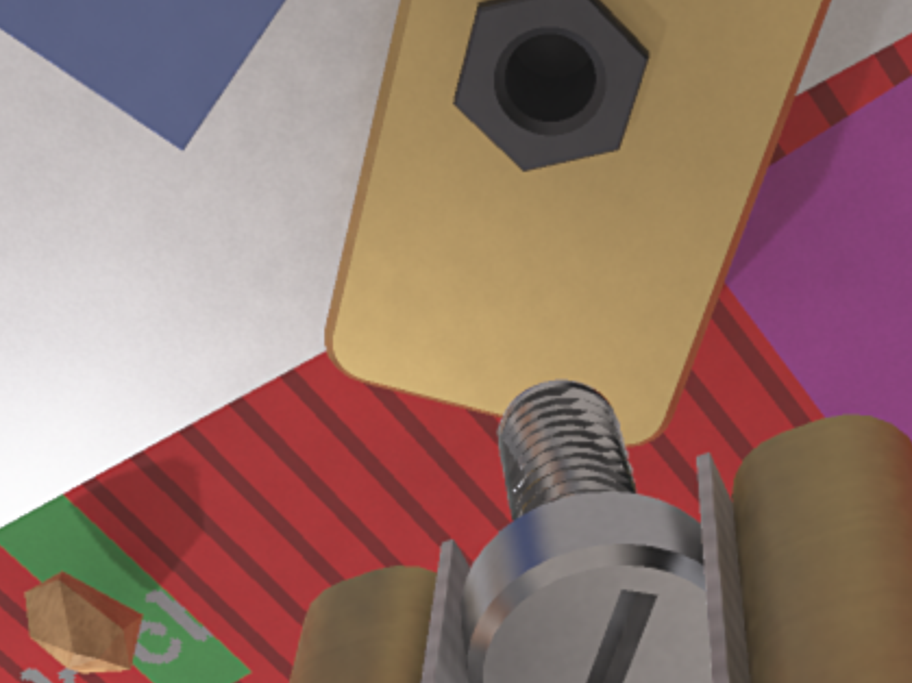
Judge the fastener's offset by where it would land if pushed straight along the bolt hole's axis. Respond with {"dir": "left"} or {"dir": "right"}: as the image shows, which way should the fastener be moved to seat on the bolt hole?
{"dir": "left"}
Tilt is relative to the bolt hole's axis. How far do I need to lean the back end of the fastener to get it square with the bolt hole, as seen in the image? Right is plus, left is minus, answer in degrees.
-8°
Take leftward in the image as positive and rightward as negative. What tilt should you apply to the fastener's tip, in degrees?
-8°
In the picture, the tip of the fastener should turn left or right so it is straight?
right
